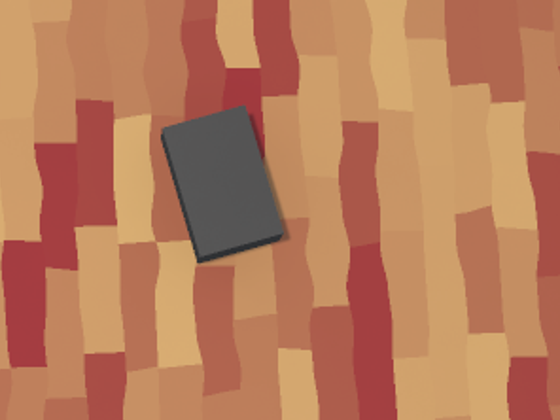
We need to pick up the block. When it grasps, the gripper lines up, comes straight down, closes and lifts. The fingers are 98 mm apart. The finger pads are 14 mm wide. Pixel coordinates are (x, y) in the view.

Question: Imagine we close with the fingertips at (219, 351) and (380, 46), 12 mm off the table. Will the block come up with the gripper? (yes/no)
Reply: no
